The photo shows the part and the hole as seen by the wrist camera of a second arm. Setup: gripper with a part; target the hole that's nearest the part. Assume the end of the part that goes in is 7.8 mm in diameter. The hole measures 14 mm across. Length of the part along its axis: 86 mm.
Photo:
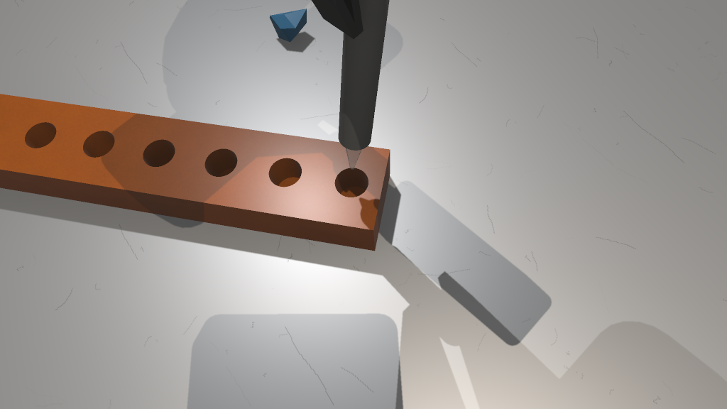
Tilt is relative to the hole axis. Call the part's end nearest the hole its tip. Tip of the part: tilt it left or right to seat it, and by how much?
Right by 7.7°
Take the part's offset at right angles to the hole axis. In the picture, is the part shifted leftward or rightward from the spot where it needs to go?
It's shifted rightward.
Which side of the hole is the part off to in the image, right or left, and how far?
Right, 0.9 mm
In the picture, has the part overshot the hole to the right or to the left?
It has overshot to the right.
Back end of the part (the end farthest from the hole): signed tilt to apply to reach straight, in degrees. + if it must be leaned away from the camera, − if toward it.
-6.4°
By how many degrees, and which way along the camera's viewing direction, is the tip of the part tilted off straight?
6.4° toward the camera
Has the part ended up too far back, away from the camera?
No
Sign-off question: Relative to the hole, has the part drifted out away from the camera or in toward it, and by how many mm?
In toward the camera, 1.3 mm
